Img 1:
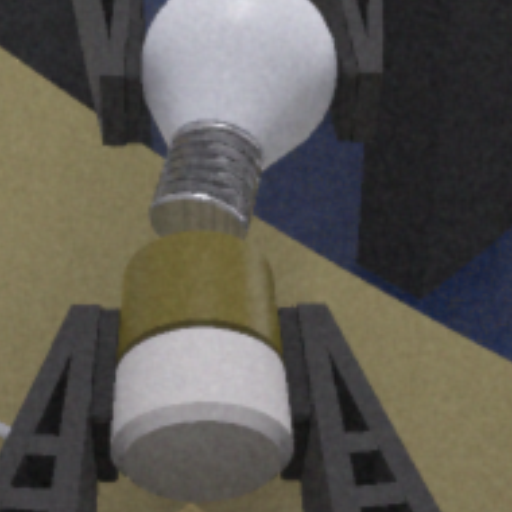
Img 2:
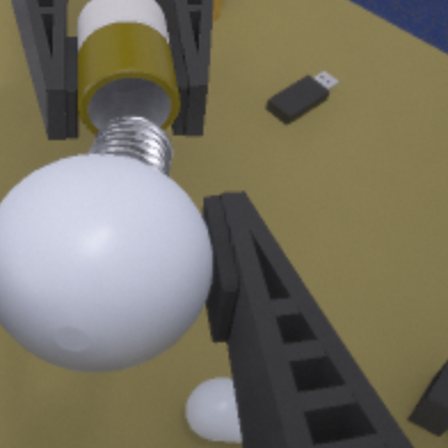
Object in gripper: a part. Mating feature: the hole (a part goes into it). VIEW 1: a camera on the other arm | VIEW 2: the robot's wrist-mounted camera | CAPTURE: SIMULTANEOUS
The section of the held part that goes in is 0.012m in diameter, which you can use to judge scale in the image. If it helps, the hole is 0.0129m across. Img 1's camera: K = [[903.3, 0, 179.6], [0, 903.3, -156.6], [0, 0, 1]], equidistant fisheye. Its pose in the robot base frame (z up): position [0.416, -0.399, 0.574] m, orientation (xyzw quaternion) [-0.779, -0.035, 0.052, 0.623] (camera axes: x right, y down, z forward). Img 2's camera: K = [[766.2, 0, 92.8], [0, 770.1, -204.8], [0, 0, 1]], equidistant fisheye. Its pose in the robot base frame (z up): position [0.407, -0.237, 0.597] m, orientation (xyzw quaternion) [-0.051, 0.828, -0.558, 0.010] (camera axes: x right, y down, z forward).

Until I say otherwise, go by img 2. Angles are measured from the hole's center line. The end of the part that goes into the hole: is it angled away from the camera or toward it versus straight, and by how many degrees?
Away from the camera, 14°

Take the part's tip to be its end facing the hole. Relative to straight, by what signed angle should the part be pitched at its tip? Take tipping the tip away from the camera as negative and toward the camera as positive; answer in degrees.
+14°

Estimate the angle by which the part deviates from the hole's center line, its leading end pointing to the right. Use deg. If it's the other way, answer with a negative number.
11

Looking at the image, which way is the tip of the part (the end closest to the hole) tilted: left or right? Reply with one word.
right

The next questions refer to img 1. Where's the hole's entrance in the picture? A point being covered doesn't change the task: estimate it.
(198, 282)

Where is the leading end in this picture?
(196, 228)

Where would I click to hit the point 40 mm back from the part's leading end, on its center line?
(253, 10)

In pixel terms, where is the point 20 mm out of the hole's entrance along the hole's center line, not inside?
(195, 171)

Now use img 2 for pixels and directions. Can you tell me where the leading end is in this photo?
(133, 148)

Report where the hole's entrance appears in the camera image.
(129, 109)

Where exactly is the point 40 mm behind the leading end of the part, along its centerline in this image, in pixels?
(73, 334)

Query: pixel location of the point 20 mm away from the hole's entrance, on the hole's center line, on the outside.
(138, 202)

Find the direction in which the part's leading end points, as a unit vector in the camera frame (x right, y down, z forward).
[0.20, -0.08, 0.98]

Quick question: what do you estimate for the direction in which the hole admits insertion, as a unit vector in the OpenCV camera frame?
[-0.02, -0.31, 0.95]

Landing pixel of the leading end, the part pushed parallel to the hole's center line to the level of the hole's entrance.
(129, 109)

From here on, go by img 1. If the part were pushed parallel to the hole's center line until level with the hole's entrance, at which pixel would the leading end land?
(198, 282)

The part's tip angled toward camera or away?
away

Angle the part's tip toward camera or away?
toward
